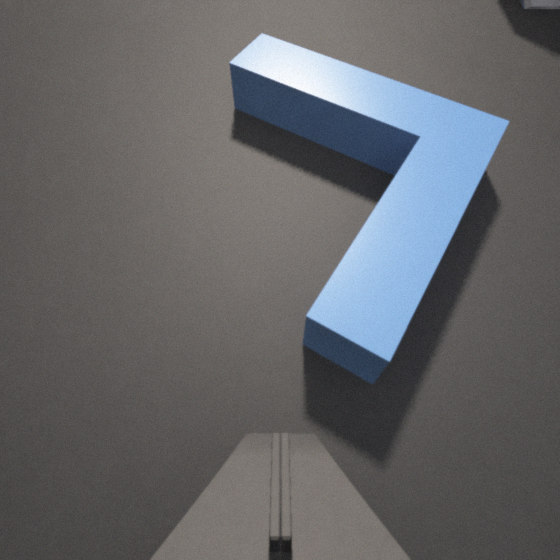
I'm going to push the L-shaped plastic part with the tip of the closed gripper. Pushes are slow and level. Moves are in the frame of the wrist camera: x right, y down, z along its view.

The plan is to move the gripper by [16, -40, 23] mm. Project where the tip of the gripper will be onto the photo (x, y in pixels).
[330, 287]

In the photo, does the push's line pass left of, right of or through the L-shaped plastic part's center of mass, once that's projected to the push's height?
Through it

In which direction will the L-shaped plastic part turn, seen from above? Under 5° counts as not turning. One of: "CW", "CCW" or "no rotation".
no rotation

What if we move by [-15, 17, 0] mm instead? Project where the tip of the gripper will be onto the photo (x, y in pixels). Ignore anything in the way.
[224, 502]
